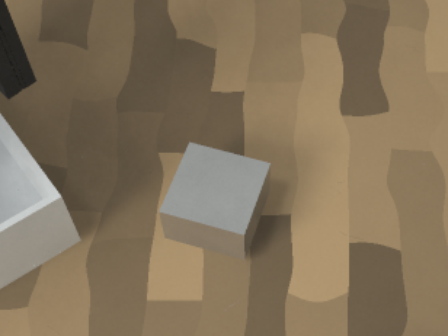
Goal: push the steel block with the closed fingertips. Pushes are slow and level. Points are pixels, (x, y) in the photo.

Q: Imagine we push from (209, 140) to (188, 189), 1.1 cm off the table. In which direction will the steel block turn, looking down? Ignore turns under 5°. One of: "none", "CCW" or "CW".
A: CCW
